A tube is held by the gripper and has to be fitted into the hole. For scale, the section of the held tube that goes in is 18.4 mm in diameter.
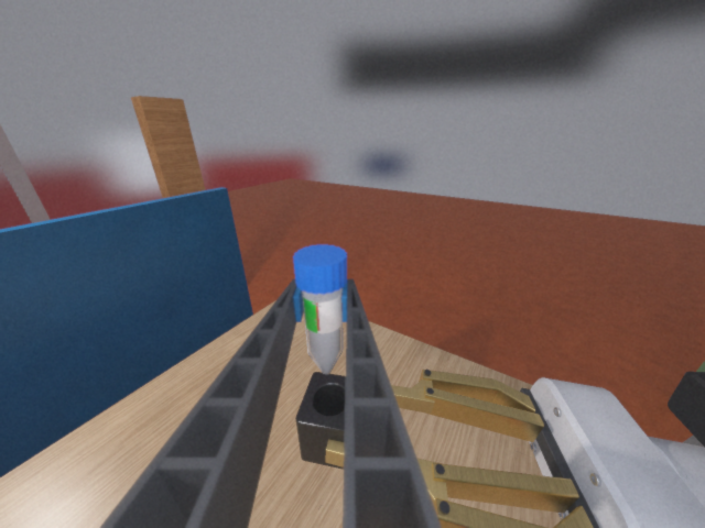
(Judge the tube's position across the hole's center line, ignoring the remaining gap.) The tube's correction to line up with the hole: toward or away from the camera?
Toward
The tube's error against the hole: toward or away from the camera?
Away
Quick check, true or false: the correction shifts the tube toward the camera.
True
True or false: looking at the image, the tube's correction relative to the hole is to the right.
True
